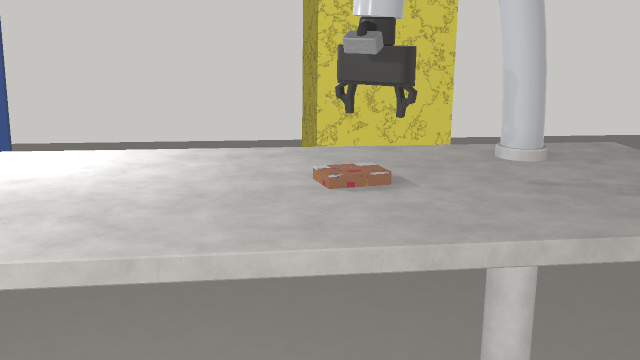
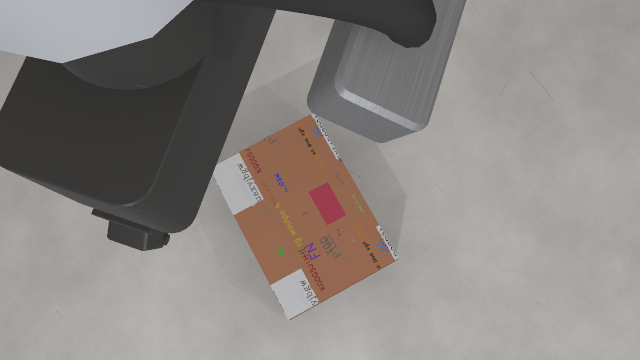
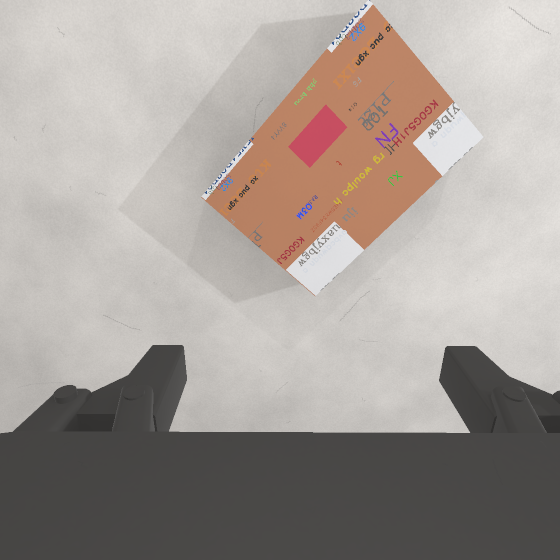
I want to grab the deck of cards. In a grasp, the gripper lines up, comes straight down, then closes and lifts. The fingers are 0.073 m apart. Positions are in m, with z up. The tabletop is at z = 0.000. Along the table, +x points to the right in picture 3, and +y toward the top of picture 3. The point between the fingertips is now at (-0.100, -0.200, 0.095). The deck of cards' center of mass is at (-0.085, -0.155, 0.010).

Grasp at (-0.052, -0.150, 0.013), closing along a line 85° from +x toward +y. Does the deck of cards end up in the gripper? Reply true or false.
false
